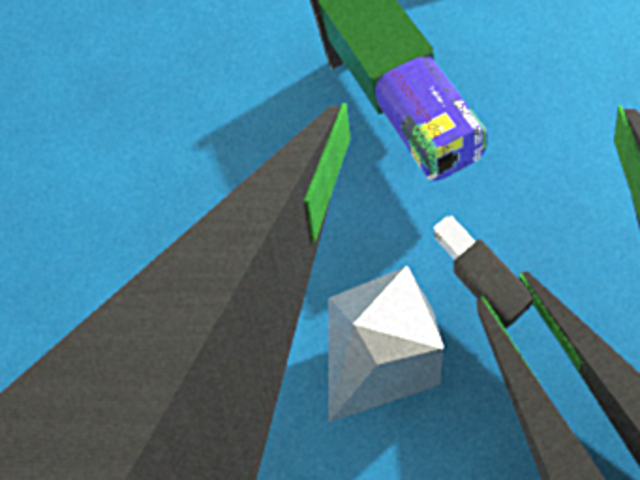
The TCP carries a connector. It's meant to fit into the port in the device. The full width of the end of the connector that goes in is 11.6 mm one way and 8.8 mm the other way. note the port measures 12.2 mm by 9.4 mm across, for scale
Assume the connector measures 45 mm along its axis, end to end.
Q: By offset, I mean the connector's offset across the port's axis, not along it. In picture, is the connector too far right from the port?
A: No

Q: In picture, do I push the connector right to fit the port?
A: Yes

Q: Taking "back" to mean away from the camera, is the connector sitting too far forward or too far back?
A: too far back

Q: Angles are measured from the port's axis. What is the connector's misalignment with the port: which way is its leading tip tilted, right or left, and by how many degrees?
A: Left, 9 degrees

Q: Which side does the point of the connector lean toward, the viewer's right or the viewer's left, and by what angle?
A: The viewer's left, 9°

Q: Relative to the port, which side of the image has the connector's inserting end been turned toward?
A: Left

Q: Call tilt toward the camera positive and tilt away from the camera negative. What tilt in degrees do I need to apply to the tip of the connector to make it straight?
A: -8°

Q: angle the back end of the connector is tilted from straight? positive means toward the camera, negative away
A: -8°
